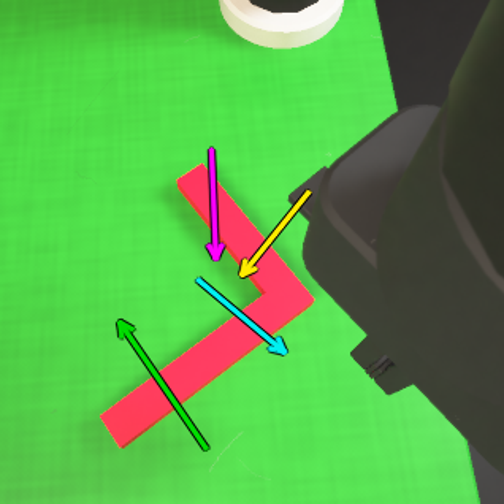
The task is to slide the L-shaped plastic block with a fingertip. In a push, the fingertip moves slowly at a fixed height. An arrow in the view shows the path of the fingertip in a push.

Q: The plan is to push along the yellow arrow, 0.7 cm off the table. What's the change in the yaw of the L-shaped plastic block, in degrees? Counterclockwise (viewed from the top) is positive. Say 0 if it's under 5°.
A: 0
